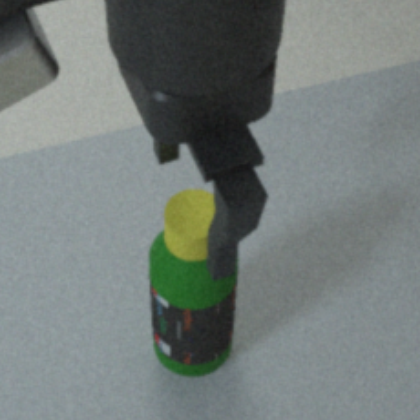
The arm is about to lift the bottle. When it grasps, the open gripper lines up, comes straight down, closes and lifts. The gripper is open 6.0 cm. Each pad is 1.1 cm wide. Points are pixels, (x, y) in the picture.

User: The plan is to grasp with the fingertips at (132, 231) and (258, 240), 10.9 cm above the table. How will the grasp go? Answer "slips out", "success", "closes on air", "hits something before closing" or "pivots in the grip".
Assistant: success
